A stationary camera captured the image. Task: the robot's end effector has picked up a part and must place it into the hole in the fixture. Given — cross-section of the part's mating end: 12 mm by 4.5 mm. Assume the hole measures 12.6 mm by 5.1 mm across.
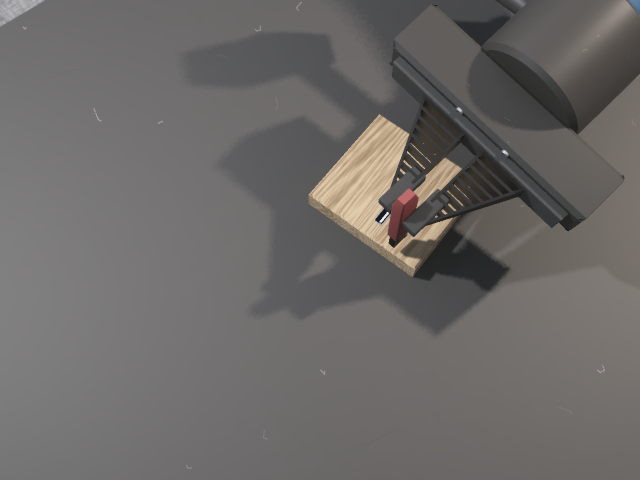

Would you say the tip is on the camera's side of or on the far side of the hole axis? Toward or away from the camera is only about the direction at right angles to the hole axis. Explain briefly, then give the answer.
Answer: Tip at (397, 239), hole at (384, 215)
Gap along the axis ≈ 8.9 mm
Pushed straight in, it lands at (396, 245)
Its miss has a component of 26.1 px towards the camera
Scale that way ≈ 1.49 px/mm
Offset = 26.1 / 1.49 = 17.5 mm
Answer: Camera's side
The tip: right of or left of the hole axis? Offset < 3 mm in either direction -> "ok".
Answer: Right
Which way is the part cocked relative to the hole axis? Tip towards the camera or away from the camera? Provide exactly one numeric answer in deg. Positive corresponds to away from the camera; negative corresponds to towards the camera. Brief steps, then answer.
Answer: Tip at (397, 239)
50 mm back along its center line: (405, 199)
If it were straight, that would be at (408, 202)
The difference has a component of 1.4 px away from the camera
At about 1.67 px/mm, that's 1.4 / 1.67 = 0.8 mm
Its rear end leans asin(0.8 / 50) = 1° that way, so its tip points towards the camera
Answer: -1
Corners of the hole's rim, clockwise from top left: (386, 205), (393, 210), (381, 224), (374, 220)
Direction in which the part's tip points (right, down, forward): [0.01, 0.42, 0.91]
